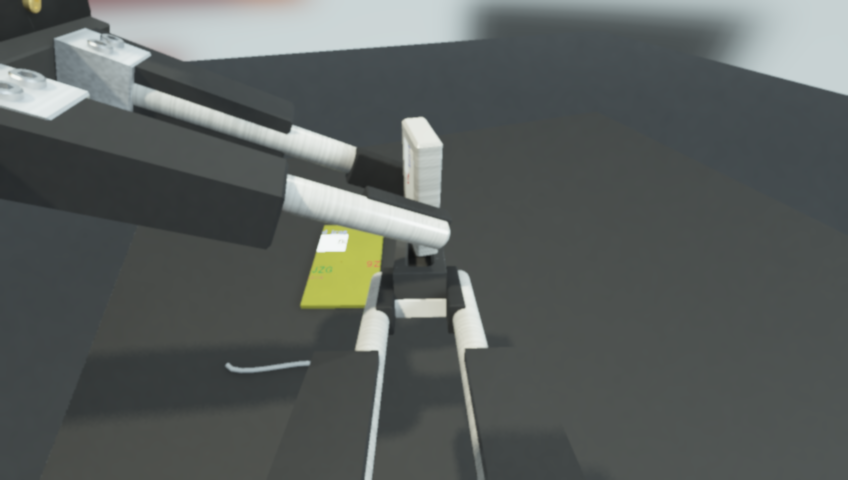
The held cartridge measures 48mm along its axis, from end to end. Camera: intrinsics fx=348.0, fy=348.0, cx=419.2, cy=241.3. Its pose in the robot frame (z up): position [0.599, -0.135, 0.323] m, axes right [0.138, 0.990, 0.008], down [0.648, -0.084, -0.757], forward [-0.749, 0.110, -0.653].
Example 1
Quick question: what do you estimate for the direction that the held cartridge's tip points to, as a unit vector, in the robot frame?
[0.02, 0.00, -1.00]
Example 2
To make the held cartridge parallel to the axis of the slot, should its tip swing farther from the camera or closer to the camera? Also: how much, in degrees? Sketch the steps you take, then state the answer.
If it were straight, the held cartridge would be seen about 61° from end-on
It's seen about 51° from end-on
Its rear end leans 61 - 51 = 10° closer to the camera, so its tip points farther from the camera
Final answer: closer, 10°
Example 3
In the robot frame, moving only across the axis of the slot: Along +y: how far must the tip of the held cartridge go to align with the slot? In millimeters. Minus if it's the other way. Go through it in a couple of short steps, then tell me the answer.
Move right ≈ -0.7 mm, along [0.12, 0.99, 0.02]
Move farther from the camera ≈ 3.4 mm, along [-0.97, 0.13, -0.19]
y: -0.7 × 0.99 + 3.4 × 0.13 = -0.3 mm
Final answer: -0.3
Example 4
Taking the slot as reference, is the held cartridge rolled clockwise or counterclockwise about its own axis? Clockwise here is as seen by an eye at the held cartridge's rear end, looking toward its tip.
counterclockwise
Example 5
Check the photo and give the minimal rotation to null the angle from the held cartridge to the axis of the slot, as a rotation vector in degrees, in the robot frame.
[0, -10, 0]
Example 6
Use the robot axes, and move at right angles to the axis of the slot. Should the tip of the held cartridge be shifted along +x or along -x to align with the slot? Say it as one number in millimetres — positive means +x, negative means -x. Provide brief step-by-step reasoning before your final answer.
Move right ≈ -0.7 mm, along [0.12, 0.99, 0.02]
Move farther from the camera ≈ 3.4 mm, along [-0.97, 0.13, -0.19]
x: -0.7 × 0.12 + 3.4 × -0.97 = -3.4 mm
Final answer: -3.4
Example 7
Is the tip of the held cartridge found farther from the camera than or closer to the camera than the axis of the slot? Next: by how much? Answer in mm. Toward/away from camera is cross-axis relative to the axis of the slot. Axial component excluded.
closer, 3.4 mm
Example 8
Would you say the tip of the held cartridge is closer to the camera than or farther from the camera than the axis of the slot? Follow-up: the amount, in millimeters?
closer, 3.4 mm
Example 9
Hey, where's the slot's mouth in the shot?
[419, 249]
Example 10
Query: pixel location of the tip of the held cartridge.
[420, 238]
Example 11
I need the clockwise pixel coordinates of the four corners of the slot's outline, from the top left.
[407, 236], [430, 235], [432, 265], [406, 265]
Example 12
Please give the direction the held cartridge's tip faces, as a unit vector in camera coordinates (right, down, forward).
[0.00, 0.77, 0.64]
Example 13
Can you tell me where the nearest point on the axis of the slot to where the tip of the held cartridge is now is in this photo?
[418, 235]
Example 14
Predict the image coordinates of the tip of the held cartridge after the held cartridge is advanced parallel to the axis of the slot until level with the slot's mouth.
[420, 253]
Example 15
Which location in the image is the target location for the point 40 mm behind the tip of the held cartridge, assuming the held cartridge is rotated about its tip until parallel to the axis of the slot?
[418, 144]
